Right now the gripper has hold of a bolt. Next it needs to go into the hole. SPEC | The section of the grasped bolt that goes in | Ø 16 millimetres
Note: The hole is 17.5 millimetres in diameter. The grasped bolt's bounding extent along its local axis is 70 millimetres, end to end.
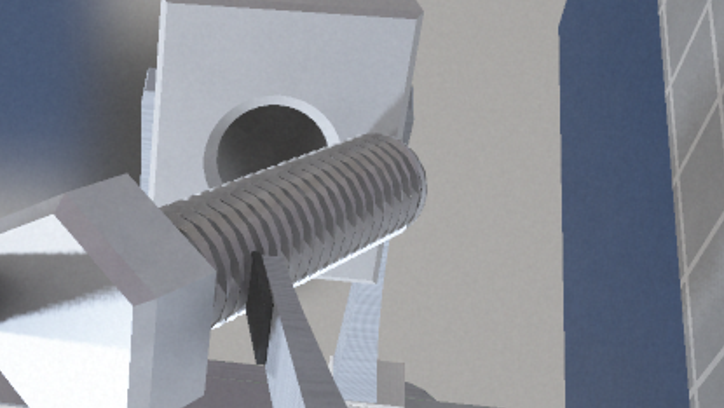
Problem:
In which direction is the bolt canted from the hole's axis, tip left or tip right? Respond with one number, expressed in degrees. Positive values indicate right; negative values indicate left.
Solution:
32
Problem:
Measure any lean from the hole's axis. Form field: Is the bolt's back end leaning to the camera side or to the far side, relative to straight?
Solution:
The back end leans 9° to the camera side.
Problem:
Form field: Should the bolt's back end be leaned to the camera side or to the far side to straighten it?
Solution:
The back end should be leaned 9° to the far side.
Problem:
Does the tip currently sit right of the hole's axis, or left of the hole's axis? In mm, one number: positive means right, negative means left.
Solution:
15.5
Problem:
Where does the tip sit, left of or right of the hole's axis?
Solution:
Right
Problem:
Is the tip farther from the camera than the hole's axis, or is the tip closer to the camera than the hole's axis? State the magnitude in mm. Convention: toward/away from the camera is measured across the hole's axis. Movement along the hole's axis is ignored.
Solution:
3.5 mm farther
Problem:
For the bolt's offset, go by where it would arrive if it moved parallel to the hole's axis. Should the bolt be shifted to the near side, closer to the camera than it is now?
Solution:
Yes
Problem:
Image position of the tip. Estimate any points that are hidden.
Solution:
(380, 184)
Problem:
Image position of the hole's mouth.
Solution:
(272, 163)
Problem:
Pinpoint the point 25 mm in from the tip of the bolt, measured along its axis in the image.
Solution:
(287, 224)
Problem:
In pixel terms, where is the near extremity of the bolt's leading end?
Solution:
(379, 135)
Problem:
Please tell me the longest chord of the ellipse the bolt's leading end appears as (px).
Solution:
97
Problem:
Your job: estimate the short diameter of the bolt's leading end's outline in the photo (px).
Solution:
87
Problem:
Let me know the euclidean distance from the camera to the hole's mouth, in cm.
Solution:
16.7 cm
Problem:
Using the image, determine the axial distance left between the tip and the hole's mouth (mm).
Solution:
6.3
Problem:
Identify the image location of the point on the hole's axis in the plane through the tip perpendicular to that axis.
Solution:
(271, 176)
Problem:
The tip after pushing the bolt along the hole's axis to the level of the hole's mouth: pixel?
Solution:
(376, 170)
